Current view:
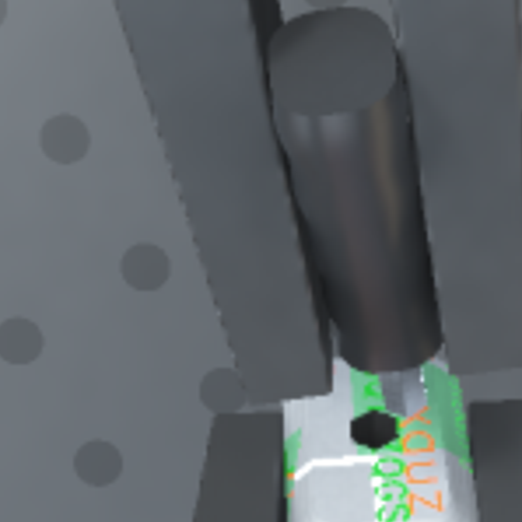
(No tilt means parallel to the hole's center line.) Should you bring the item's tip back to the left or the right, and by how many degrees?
The left, 6°

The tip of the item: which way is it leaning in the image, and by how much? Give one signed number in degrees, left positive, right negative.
-6°

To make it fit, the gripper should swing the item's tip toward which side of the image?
Left

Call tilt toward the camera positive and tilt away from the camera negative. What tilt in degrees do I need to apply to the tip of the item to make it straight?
+12°

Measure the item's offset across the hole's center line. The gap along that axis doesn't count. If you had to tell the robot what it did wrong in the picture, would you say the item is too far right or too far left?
I'd say it's too far right.
